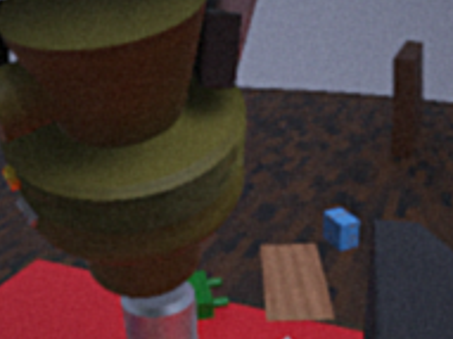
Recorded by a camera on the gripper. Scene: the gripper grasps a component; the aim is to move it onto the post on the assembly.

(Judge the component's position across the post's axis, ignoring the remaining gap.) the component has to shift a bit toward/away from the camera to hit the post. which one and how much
toward, 2.6 mm
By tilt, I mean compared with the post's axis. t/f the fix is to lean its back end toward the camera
false
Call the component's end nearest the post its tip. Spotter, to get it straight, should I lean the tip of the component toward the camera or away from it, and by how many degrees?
Toward the camera, 24°
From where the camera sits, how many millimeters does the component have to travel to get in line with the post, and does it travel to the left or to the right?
2.4 mm, to the right
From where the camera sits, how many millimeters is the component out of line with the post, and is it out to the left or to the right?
2.4 mm, to the left
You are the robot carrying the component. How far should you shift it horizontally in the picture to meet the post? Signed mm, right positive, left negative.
+2.4 mm
